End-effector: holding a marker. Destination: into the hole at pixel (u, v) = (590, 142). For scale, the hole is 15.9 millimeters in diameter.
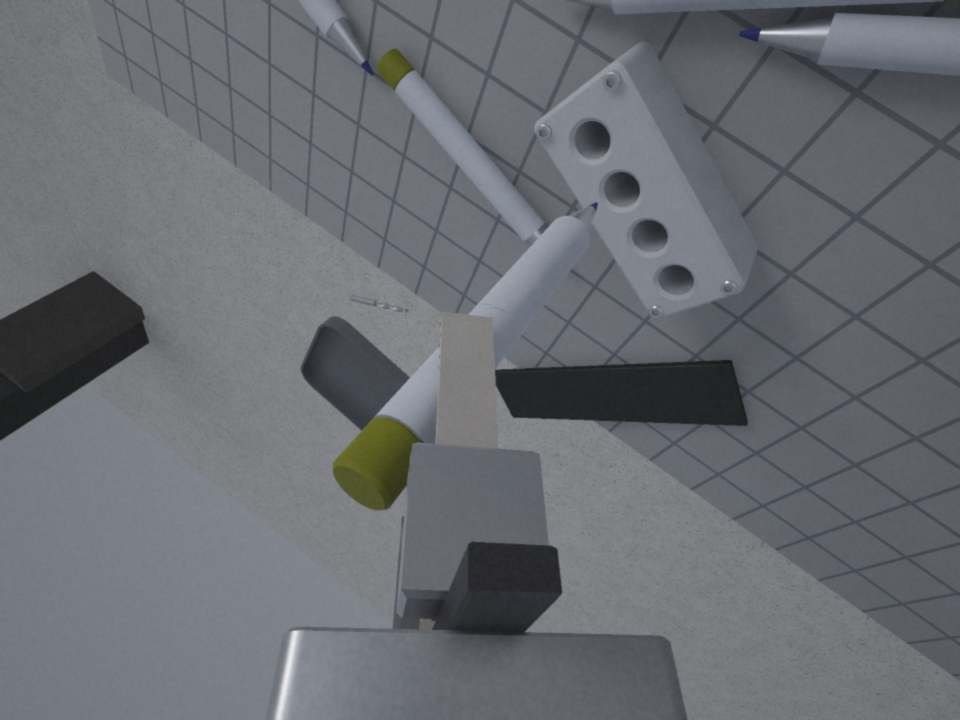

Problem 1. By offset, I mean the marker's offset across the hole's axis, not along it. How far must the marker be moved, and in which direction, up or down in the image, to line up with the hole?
12.1 mm up
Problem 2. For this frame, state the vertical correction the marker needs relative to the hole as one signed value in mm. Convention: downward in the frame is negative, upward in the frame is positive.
+12.1 mm
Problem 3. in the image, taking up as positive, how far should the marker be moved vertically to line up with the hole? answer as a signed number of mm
+12.1 mm
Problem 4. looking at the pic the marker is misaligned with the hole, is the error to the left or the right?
to the right
